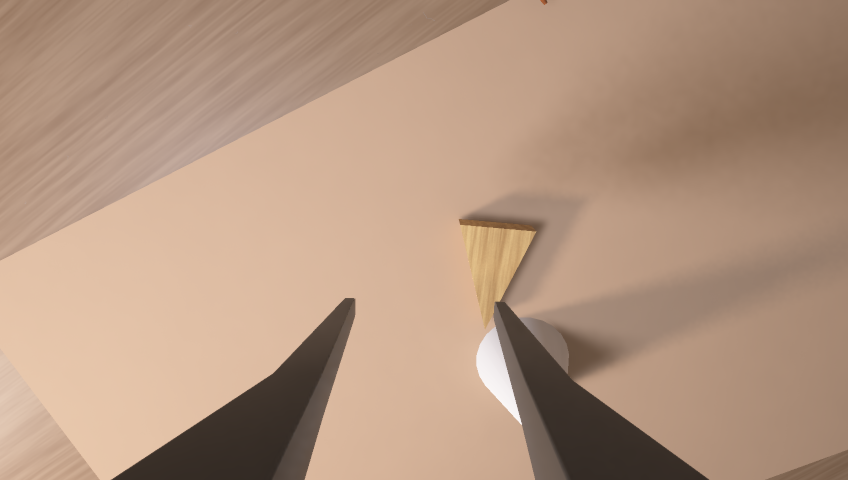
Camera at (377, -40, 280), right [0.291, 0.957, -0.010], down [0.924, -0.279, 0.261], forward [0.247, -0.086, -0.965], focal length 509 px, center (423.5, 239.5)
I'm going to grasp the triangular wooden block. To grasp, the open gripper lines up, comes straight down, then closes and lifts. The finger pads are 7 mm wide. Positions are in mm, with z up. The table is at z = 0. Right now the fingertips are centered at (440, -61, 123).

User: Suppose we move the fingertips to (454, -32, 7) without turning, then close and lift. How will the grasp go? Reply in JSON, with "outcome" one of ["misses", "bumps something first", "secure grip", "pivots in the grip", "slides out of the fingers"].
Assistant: {"outcome": "bumps something first"}

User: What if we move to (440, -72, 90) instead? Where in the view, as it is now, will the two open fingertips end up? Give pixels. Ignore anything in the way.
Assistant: (341, 281) and (457, 284)

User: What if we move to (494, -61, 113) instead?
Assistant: (405, 423) and (527, 426)
